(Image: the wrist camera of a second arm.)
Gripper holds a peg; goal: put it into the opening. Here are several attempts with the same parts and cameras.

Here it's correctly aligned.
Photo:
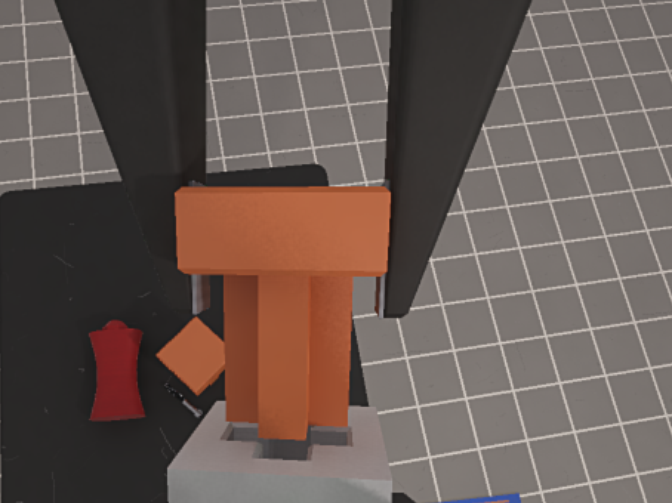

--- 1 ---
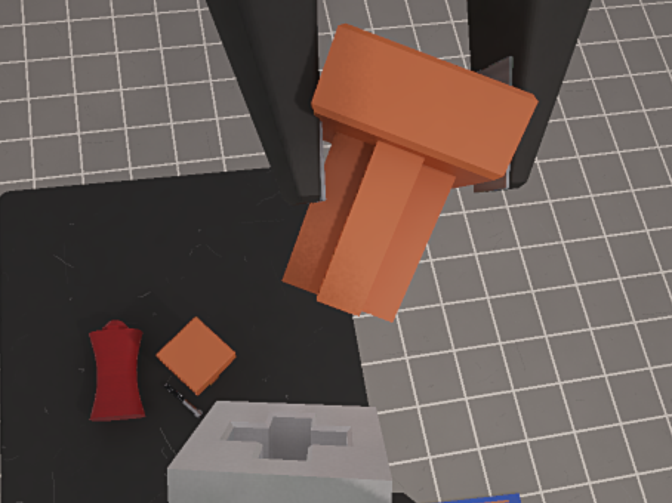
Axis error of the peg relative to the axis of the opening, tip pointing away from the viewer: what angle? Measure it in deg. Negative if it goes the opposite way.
3
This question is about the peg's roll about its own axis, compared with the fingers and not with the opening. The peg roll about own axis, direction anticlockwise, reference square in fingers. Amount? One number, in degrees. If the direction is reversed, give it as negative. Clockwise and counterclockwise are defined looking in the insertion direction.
-22
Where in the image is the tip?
(337, 298)
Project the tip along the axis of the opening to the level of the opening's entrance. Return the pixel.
(333, 419)

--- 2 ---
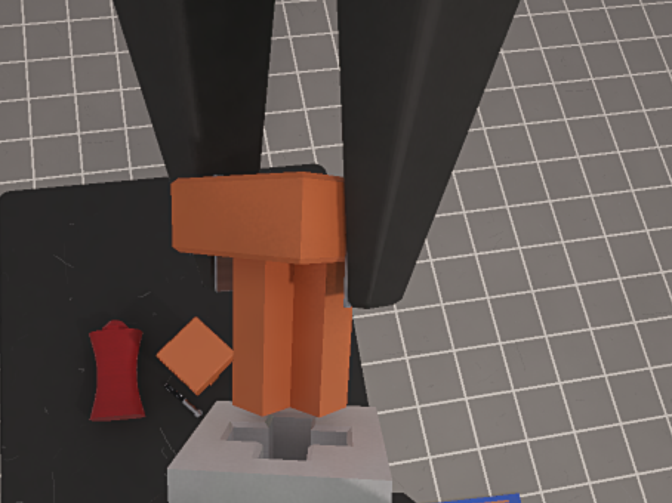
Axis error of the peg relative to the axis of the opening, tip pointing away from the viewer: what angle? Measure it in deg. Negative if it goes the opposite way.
2
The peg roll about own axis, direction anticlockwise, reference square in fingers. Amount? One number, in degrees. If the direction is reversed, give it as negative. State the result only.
0
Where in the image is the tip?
(288, 397)
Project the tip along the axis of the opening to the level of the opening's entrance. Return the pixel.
(288, 424)

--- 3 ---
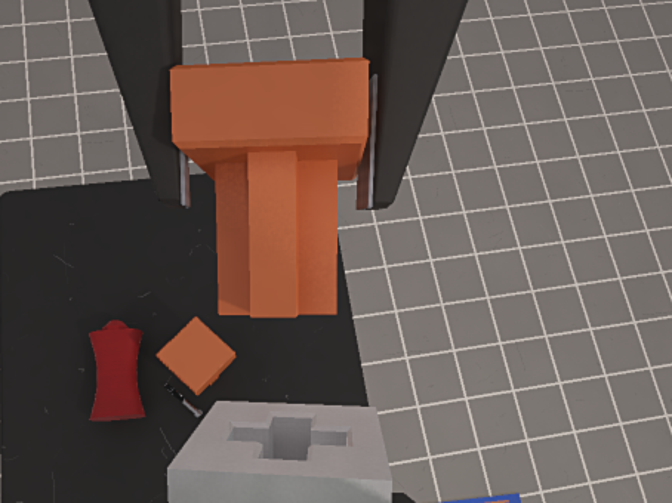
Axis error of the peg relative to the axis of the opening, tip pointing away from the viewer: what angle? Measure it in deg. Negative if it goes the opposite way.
-5
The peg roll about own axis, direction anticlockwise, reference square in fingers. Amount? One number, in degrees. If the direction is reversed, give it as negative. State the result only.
-10
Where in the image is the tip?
(279, 313)
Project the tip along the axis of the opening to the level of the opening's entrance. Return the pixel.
(278, 419)

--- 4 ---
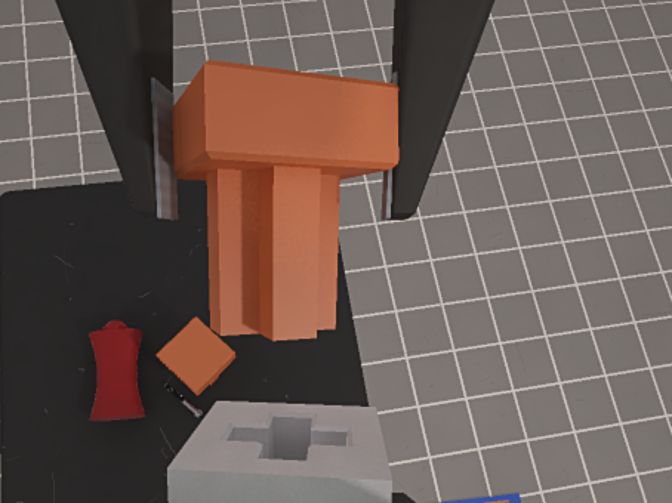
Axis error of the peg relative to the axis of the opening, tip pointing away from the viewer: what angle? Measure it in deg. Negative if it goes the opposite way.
0
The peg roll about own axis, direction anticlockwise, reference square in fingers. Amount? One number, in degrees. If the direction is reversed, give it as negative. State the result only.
27
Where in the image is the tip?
(273, 328)
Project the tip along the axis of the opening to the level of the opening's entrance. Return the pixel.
(272, 426)
